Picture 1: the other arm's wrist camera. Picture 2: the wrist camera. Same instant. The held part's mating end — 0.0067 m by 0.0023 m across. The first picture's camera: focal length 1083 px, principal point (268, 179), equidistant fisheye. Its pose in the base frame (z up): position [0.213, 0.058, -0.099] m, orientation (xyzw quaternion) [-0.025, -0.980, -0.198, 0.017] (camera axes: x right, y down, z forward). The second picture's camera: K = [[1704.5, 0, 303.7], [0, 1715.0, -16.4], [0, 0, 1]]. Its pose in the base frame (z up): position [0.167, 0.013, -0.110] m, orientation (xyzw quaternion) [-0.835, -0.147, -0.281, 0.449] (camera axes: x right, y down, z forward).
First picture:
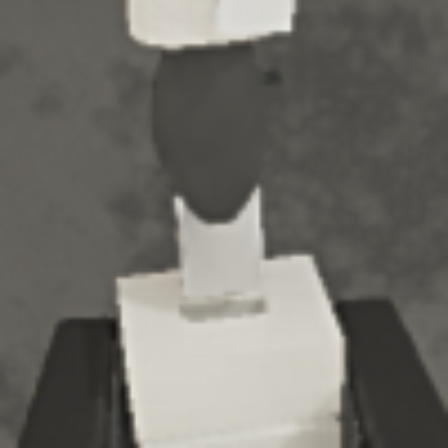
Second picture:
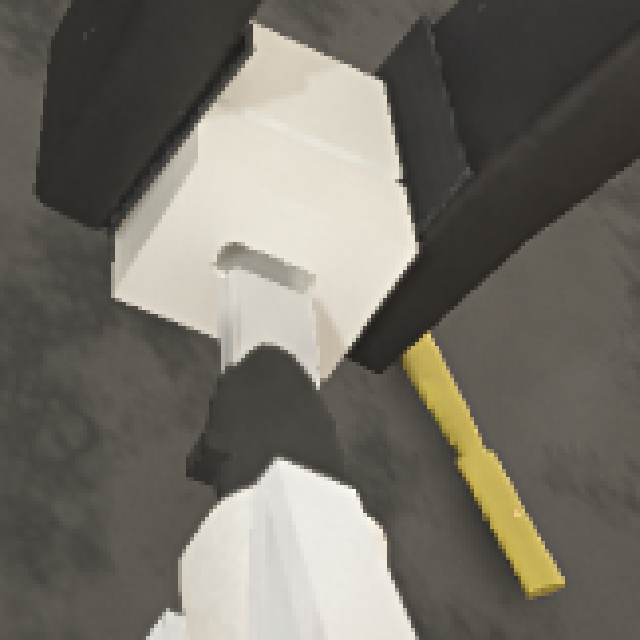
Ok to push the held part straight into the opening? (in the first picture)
Yes. It's lined up and straight, so guide it straight in.
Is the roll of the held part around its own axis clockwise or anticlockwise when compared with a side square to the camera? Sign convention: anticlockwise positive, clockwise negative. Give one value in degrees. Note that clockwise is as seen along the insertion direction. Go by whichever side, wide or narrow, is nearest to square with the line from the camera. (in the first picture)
6
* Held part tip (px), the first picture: (223, 287)
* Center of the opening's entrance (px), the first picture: (224, 307)
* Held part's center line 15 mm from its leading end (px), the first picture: (211, 125)
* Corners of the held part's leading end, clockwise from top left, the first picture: (181, 284), (260, 274), (264, 289), (185, 300)
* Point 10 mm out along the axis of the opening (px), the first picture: (217, 206)
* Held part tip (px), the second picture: (265, 293)
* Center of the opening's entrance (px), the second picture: (264, 274)
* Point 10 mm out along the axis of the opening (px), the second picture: (271, 370)
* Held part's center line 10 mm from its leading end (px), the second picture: (272, 393)
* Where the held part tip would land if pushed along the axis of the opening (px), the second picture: (264, 274)
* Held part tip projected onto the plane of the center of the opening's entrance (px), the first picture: (224, 307)
